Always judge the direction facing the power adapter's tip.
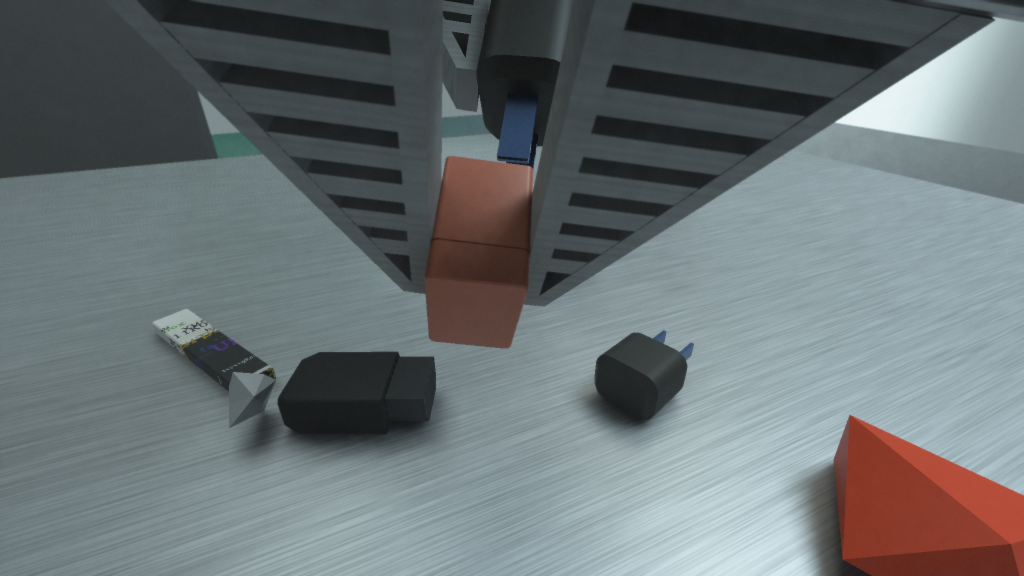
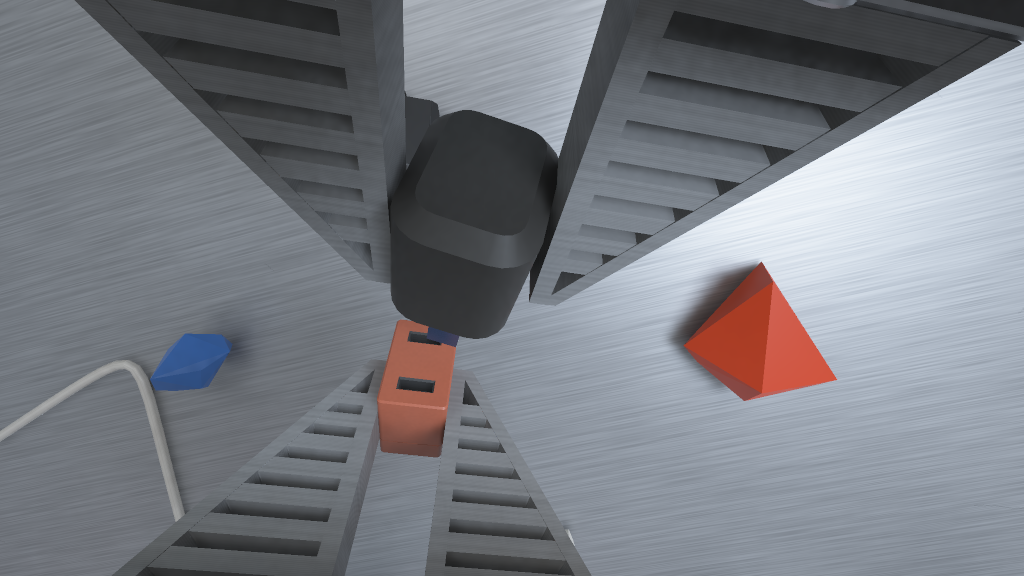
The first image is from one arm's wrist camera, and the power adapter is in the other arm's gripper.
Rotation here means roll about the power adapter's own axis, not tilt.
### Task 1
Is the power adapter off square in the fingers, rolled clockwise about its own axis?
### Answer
no
